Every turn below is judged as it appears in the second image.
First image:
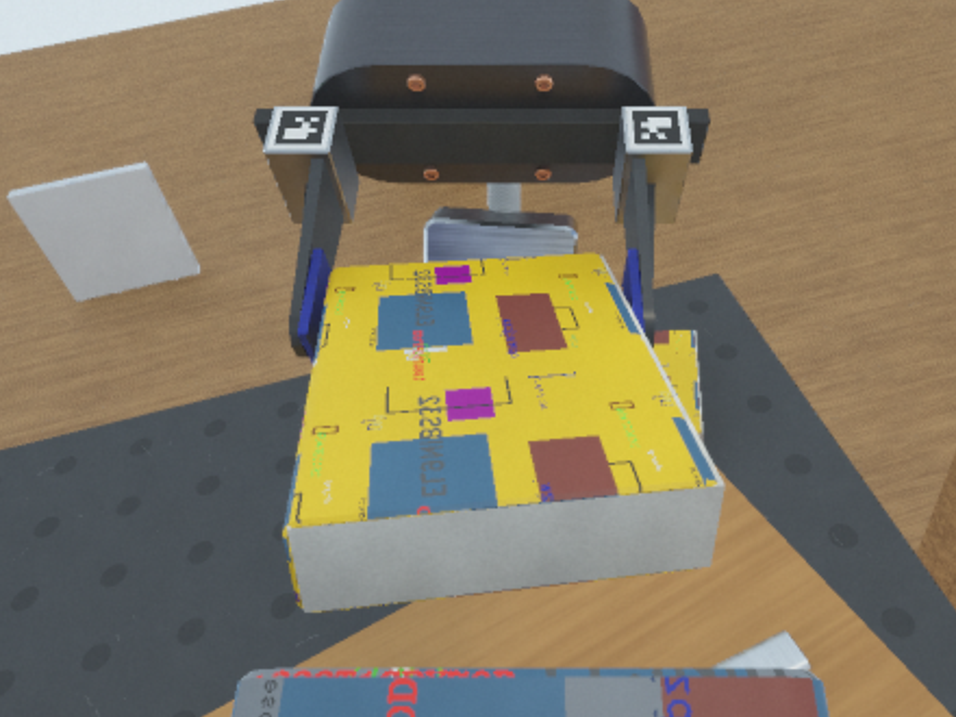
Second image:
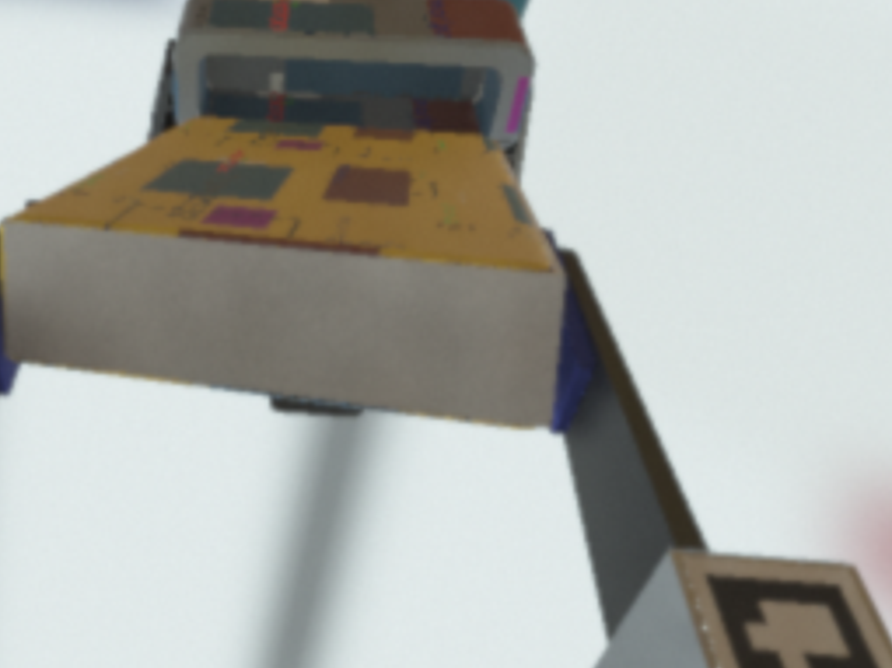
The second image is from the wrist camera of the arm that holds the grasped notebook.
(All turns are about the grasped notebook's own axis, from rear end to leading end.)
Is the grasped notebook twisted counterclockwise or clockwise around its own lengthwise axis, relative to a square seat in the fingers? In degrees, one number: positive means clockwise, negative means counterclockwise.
-1
